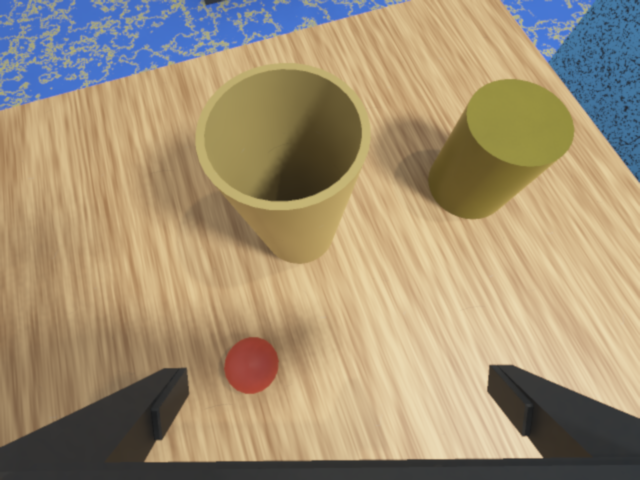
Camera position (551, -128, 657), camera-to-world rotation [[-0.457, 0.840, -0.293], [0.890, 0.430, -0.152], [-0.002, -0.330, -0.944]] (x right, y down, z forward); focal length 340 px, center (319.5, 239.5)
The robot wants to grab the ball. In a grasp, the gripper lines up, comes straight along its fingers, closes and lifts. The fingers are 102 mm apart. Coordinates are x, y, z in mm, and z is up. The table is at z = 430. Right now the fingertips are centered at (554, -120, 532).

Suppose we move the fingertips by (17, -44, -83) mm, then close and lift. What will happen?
It's held firmly, and lifts cleanly.
